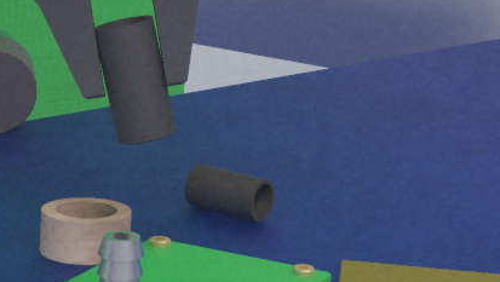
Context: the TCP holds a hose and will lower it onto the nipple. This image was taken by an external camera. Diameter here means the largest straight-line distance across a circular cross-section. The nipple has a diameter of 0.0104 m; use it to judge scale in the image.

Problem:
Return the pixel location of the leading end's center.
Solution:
[147, 135]
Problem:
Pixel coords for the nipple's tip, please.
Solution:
[122, 236]
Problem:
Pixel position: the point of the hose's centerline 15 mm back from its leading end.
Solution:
[133, 71]
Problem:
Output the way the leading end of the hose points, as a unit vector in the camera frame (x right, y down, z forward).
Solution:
[0.19, 0.97, 0.15]
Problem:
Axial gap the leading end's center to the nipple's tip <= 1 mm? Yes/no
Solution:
no
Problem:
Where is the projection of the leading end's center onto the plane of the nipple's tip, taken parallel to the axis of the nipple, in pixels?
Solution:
[141, 230]
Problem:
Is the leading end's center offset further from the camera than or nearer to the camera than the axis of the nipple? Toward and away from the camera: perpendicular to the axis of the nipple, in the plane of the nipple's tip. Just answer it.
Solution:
further
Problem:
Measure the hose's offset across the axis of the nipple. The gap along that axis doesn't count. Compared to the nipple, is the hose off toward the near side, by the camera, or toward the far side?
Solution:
Toward the far side, 4 mm.
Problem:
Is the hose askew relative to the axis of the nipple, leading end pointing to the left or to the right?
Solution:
right
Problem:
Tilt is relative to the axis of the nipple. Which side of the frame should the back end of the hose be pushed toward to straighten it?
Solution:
Right
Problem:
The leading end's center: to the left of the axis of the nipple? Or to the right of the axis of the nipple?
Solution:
right
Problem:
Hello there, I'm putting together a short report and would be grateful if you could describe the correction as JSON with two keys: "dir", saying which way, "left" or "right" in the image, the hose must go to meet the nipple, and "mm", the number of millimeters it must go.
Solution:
{"dir": "left", "mm": 4}
